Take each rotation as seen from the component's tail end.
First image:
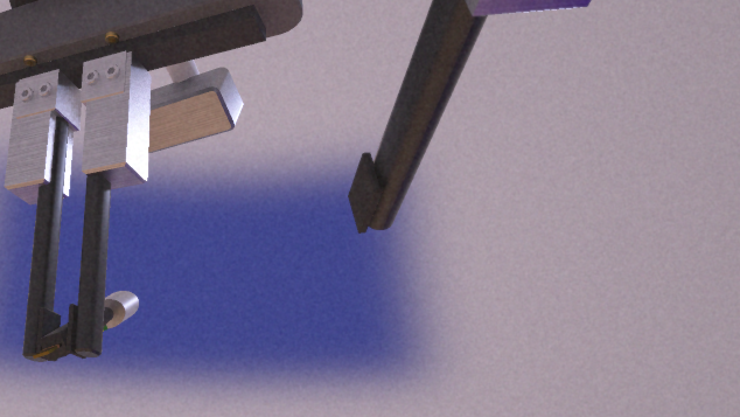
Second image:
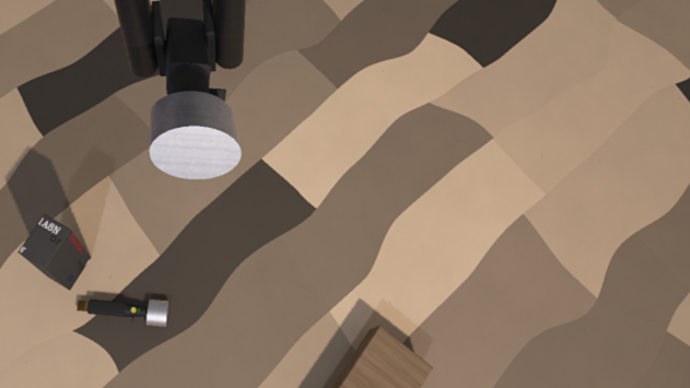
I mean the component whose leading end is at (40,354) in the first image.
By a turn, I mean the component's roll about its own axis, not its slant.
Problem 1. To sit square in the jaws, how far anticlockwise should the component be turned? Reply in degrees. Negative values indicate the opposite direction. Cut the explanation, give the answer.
11
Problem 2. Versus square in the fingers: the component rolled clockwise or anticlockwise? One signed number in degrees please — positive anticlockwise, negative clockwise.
-11
